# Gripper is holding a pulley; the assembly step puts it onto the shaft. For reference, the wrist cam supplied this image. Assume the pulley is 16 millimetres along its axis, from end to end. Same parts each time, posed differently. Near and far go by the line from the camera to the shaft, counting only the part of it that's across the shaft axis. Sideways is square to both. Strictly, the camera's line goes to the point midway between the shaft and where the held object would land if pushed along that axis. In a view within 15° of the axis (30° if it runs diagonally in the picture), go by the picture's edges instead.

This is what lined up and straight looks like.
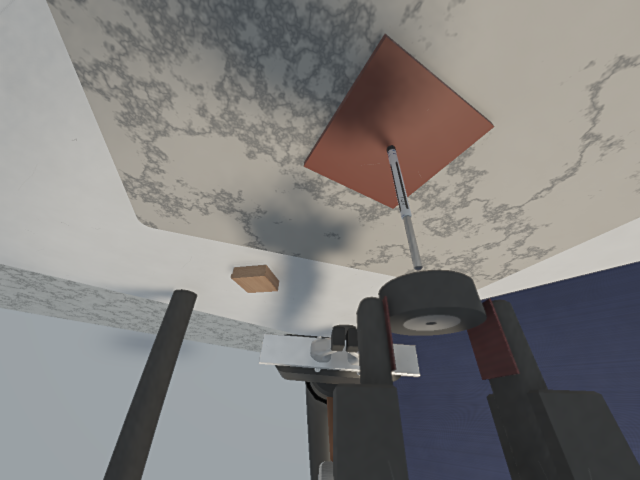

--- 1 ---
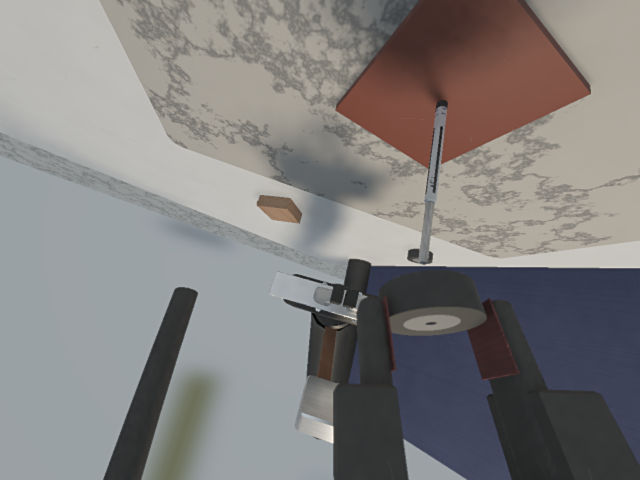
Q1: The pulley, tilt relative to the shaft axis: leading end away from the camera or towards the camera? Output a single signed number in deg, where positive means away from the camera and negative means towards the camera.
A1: 14

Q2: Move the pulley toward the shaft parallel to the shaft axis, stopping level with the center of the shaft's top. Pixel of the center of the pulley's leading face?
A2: (426, 264)

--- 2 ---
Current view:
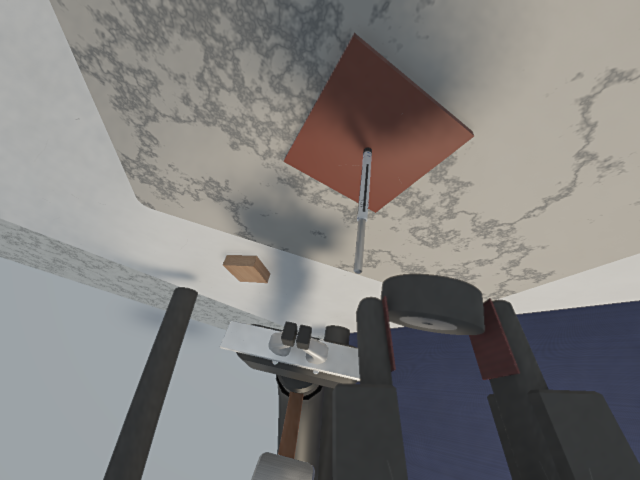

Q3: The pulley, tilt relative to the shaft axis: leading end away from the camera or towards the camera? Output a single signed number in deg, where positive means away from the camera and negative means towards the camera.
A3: -9

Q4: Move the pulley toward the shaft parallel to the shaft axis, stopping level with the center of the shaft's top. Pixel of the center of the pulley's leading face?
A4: (427, 281)

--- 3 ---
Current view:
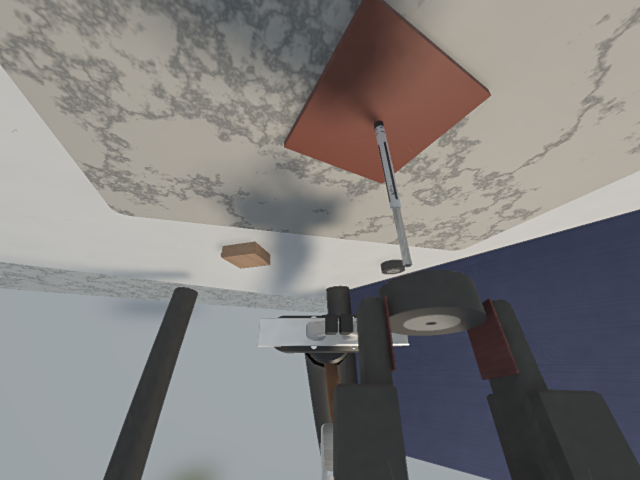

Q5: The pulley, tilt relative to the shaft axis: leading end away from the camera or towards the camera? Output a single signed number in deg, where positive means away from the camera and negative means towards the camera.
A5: 11

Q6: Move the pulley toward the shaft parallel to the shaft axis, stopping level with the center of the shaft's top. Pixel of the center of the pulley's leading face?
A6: (417, 265)

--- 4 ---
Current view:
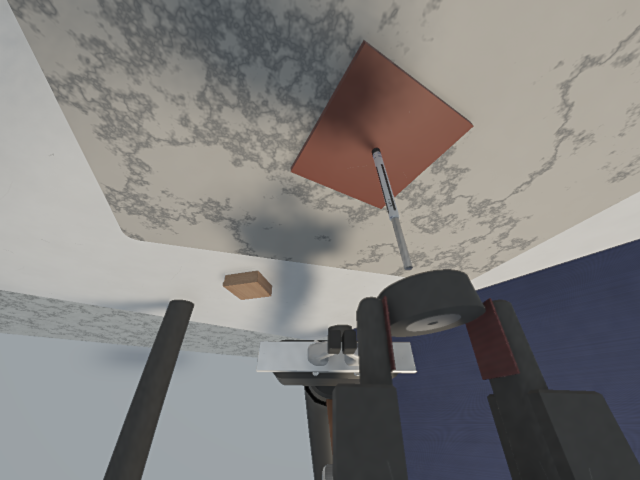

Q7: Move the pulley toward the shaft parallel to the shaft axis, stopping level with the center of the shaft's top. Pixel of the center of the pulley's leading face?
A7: (413, 266)

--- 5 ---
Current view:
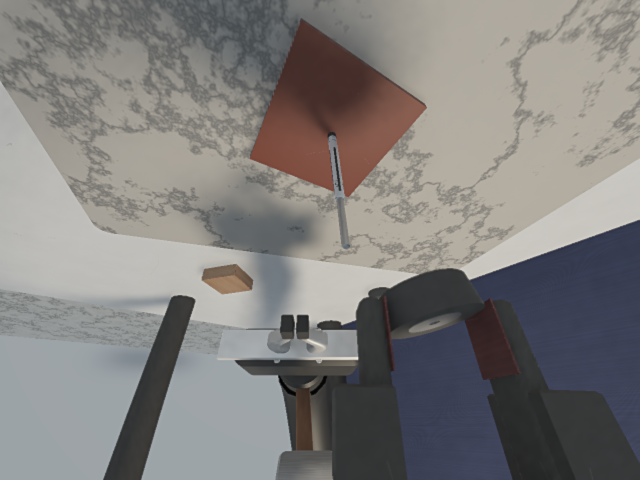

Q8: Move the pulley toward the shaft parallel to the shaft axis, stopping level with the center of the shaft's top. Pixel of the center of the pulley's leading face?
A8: (406, 250)

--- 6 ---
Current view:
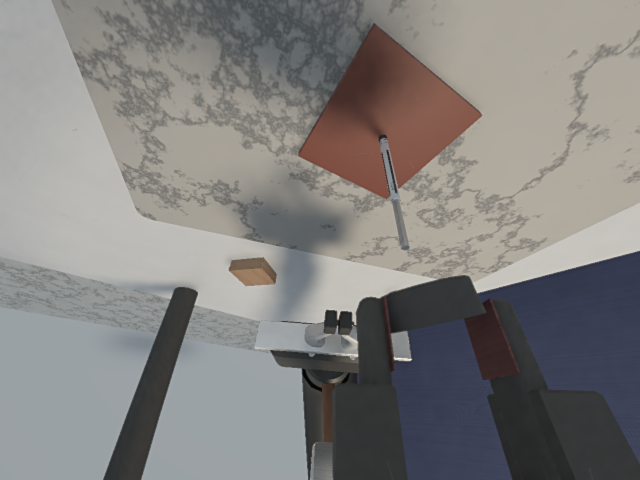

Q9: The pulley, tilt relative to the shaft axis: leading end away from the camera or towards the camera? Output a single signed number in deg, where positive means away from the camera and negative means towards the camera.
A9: -17

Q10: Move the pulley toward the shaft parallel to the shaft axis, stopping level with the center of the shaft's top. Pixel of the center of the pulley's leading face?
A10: (411, 248)

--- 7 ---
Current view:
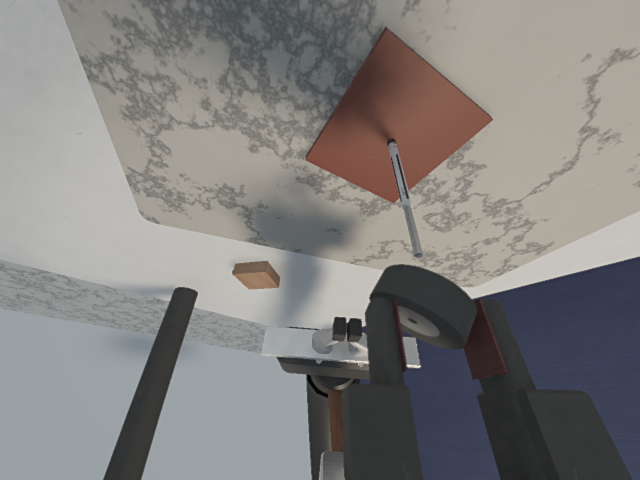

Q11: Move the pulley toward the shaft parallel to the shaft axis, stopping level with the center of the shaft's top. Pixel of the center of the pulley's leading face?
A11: (417, 257)
